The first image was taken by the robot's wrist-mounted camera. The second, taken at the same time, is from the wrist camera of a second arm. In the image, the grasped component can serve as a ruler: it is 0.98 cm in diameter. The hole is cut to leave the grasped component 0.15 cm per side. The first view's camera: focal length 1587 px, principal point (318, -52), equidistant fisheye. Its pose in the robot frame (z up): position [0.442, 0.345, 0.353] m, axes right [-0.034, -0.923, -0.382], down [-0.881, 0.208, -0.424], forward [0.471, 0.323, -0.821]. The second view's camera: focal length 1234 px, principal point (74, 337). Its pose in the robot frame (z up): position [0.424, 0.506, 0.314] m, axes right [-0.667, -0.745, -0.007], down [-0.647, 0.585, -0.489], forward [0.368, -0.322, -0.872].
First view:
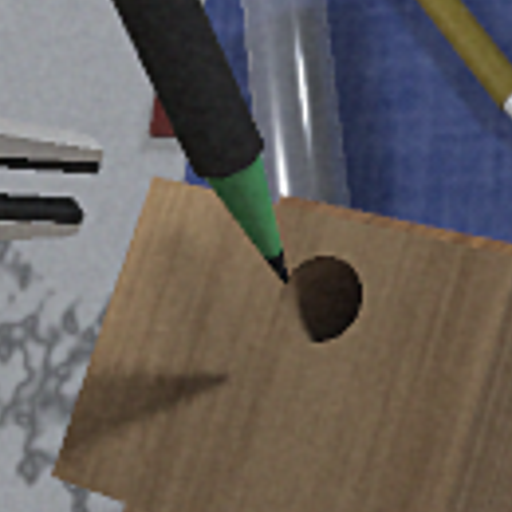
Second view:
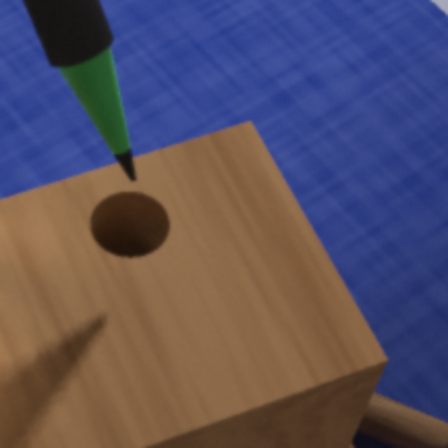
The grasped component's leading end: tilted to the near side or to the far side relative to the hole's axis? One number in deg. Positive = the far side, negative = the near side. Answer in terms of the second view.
-25
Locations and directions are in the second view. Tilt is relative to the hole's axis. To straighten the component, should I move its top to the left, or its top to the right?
Top to the right
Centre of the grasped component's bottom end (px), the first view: (285, 280)
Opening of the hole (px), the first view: (320, 298)
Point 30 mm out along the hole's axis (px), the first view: (228, 242)
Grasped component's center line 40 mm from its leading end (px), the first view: (174, 39)
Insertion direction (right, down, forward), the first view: [0.38, 0.42, 0.82]
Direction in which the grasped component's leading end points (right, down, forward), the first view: [0.33, 0.84, 0.43]
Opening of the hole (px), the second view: (129, 224)
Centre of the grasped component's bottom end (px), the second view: (133, 180)
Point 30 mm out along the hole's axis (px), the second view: (136, 99)
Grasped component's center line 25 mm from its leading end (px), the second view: (73, 29)
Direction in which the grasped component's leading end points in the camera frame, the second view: [0.36, 0.77, 0.53]
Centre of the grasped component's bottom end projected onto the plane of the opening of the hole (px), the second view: (131, 225)
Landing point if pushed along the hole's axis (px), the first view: (320, 301)
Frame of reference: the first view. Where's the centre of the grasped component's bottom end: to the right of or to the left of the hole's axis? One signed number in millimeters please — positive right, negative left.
0
